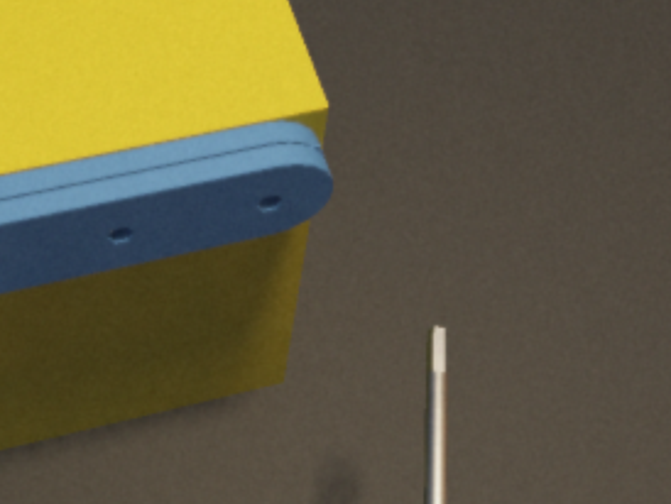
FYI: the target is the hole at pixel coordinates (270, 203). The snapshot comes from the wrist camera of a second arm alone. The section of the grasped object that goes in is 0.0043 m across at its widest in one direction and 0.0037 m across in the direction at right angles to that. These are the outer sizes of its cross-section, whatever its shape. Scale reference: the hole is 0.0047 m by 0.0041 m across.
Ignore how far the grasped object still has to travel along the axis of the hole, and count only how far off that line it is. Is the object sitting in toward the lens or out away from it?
out
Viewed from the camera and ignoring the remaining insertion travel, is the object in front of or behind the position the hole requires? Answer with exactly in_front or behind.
behind
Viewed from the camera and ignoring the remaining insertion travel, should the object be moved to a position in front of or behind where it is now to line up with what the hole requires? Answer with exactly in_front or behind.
in_front
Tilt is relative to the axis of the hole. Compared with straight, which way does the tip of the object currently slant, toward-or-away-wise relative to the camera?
Away from the camera
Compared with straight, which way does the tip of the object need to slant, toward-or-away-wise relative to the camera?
Toward the camera
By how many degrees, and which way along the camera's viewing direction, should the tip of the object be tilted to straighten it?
6.5° toward the camera
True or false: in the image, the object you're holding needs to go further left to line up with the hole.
True
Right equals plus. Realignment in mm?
-22.1 mm
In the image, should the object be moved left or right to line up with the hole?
Left
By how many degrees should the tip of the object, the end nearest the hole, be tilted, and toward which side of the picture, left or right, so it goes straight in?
20.0° to the left
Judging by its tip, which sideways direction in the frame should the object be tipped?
Left
